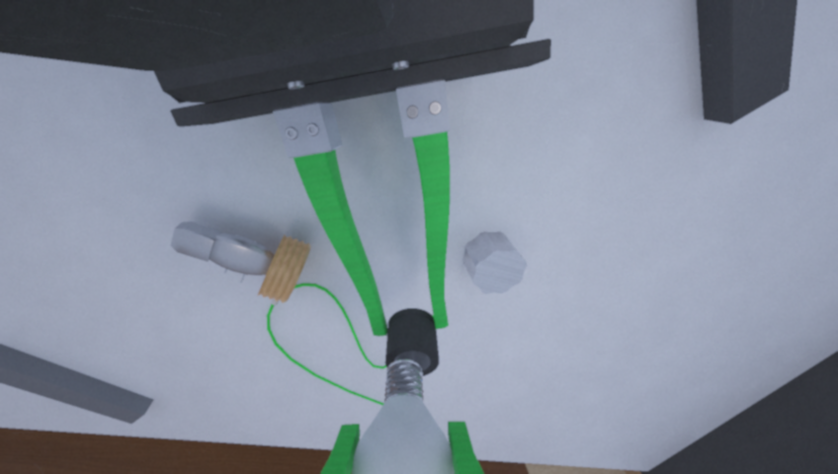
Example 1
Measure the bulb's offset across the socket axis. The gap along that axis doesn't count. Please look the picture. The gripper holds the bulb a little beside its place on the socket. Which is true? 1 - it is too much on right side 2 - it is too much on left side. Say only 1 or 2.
2

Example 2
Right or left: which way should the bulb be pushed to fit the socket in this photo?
It should be pushed to the right.
